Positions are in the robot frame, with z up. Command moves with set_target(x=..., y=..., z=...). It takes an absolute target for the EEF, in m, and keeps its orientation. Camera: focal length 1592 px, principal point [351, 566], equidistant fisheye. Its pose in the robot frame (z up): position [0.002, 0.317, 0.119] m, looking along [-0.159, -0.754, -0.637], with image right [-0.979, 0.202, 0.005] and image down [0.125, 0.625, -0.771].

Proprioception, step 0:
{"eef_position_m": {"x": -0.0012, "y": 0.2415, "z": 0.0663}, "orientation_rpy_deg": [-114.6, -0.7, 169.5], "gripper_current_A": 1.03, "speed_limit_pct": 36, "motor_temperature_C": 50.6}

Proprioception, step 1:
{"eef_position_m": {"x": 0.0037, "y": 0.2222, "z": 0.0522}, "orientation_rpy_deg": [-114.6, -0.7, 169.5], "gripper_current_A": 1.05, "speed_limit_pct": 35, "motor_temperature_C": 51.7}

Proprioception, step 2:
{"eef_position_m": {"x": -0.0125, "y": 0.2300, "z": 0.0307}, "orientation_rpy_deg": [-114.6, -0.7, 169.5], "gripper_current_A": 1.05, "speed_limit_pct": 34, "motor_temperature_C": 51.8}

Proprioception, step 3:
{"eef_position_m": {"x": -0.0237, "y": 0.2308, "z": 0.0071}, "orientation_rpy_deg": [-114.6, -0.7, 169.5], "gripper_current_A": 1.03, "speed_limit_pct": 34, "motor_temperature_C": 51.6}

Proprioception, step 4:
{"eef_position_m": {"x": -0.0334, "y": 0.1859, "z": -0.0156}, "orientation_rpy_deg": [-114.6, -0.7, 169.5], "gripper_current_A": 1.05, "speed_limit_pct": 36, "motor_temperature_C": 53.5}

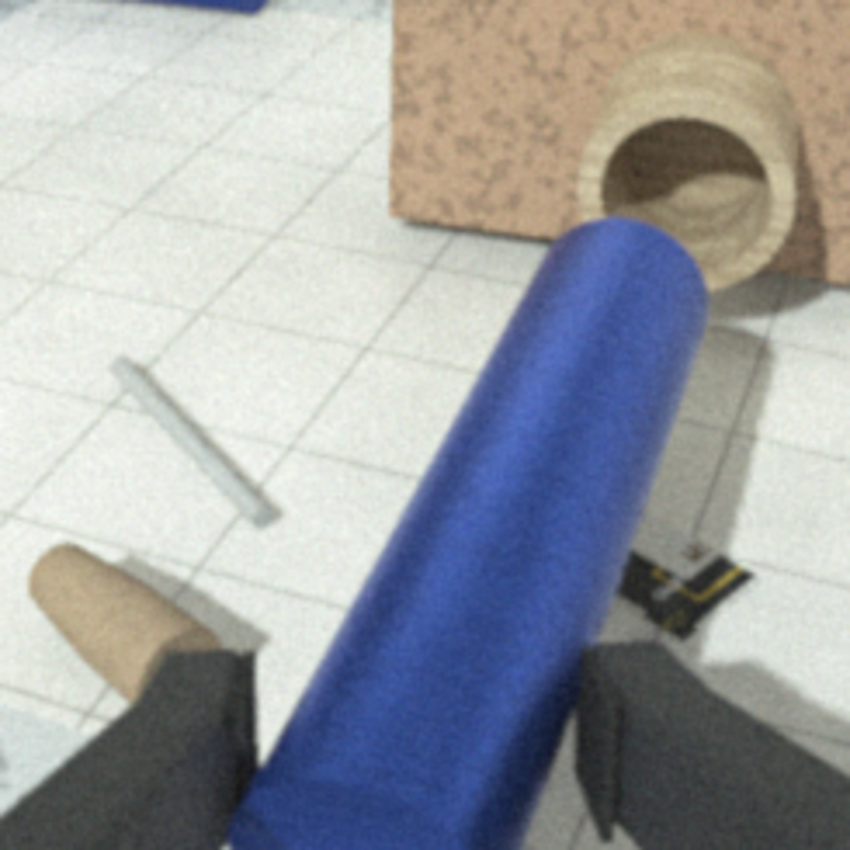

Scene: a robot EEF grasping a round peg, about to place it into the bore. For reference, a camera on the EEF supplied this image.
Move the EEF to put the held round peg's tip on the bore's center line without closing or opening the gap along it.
set_target(x=-0.0401, y=0.1892, z=-0.0156)
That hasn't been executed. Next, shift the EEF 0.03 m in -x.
set_target(x=-0.0634, y=0.1859, z=-0.0156)
